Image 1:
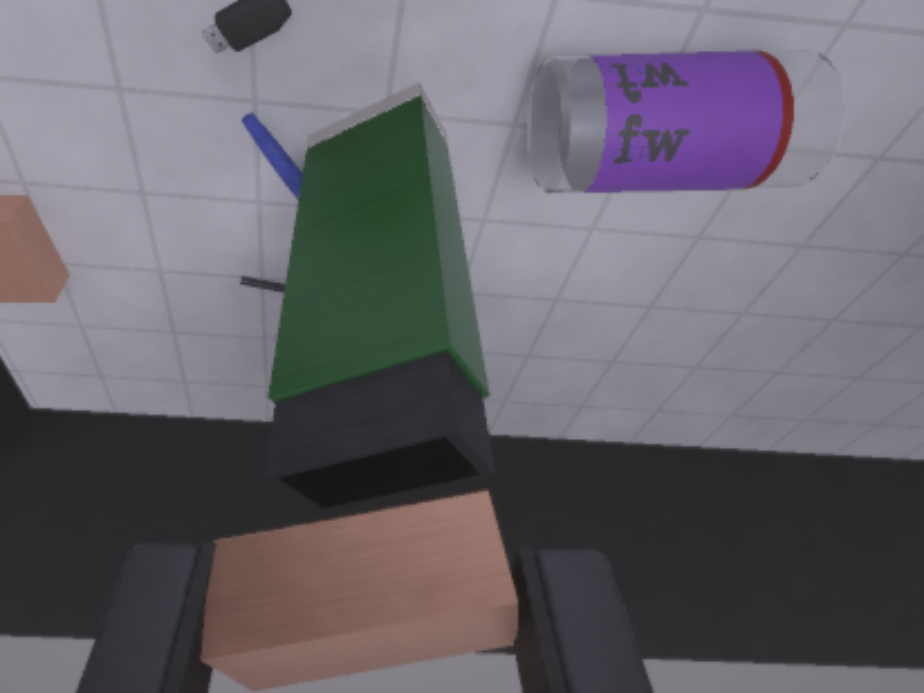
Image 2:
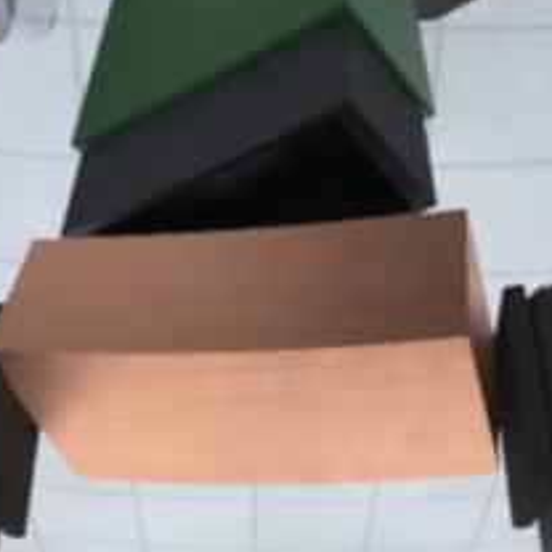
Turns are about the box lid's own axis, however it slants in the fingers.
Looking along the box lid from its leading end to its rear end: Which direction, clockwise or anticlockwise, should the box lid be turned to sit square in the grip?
Anticlockwise
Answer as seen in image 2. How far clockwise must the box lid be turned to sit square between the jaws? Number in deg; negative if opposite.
10
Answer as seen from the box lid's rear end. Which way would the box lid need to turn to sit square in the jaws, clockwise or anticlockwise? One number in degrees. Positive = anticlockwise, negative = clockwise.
-10
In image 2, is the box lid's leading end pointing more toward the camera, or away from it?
Away
